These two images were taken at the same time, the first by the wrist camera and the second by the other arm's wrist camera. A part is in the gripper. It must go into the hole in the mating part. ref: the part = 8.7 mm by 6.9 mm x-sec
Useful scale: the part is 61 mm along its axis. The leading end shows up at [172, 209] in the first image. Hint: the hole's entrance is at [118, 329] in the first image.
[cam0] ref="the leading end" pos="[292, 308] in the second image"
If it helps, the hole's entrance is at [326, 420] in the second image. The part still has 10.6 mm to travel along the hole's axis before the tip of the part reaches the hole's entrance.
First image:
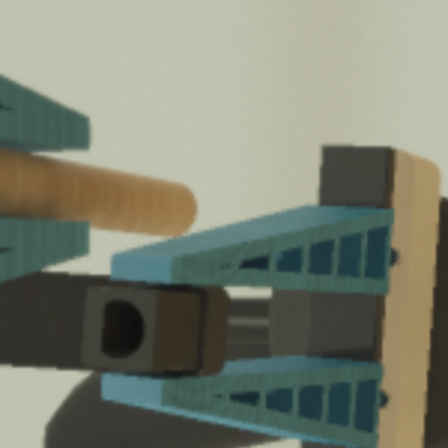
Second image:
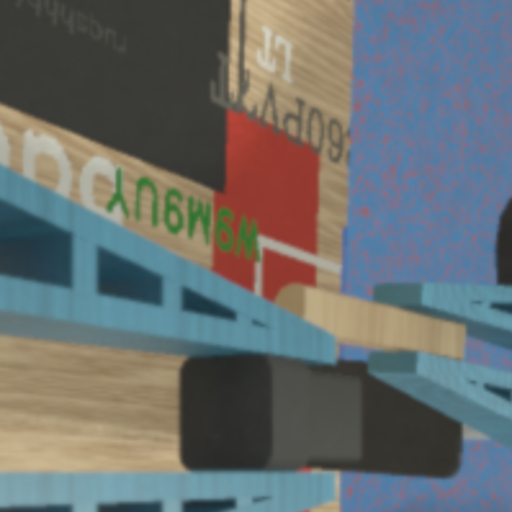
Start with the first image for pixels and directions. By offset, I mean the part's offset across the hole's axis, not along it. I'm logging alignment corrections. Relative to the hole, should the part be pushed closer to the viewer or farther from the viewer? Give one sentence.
It should be pushed farther from the viewer.
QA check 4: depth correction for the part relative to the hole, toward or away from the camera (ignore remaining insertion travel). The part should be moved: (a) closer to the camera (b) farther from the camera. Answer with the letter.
b
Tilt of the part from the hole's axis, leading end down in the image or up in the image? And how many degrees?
0°
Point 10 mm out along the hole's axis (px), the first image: [87, 329]
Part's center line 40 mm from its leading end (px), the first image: [32, 187]
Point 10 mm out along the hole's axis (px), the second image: [359, 422]
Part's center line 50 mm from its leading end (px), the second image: [430, 337]
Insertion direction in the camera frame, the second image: [-0.47, 0.00, -0.88]
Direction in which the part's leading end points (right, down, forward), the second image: [-0.47, 0.00, -0.88]
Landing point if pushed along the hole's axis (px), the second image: [255, 301]
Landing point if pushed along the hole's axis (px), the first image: [202, 214]
